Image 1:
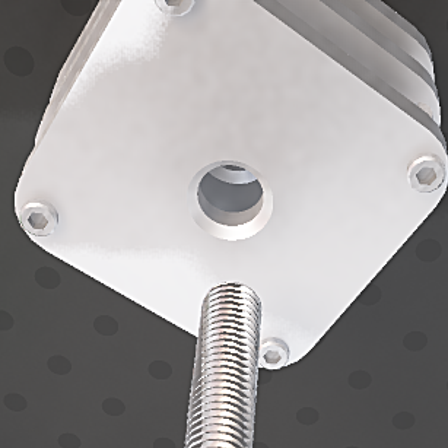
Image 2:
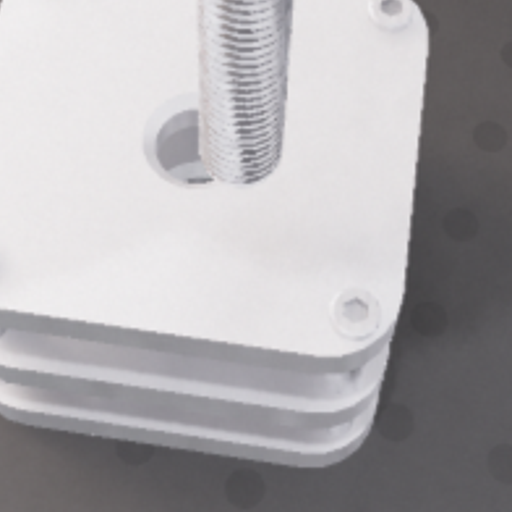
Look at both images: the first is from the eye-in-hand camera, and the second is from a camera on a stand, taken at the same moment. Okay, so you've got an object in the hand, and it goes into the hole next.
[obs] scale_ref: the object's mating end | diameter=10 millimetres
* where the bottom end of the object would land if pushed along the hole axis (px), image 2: (239, 207)
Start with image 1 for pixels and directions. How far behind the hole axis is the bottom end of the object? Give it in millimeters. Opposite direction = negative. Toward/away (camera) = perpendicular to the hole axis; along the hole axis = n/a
10.9
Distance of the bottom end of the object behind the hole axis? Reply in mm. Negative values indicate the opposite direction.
10.9
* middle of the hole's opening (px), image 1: (229, 201)
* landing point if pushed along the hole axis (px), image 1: (236, 259)
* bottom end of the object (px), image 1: (232, 305)
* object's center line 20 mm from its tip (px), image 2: (243, 63)
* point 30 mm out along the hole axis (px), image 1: (218, 303)
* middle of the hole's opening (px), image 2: (197, 139)
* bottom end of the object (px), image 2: (241, 153)
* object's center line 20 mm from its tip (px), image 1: (224, 380)
